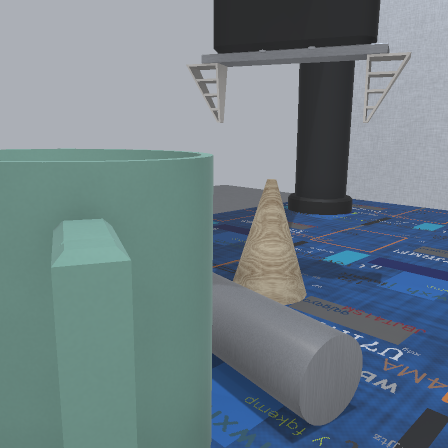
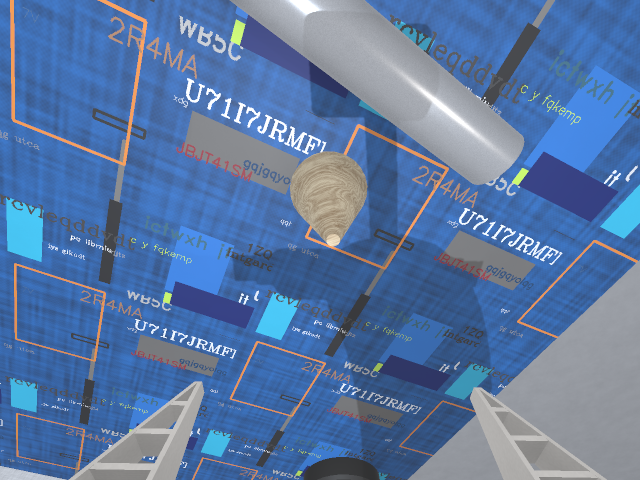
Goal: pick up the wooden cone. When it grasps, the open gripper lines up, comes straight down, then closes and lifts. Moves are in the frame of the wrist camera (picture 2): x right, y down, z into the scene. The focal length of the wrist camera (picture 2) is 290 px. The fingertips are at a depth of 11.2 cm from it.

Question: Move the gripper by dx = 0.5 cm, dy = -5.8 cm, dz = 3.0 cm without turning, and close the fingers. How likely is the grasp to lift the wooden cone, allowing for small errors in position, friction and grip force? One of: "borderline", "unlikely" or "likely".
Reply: borderline

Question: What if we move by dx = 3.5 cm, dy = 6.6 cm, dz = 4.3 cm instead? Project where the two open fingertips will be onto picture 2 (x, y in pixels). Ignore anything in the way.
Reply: [301, 470] and [495, 473]

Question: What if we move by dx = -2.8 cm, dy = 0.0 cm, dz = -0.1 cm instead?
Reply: [129, 388] and [401, 394]
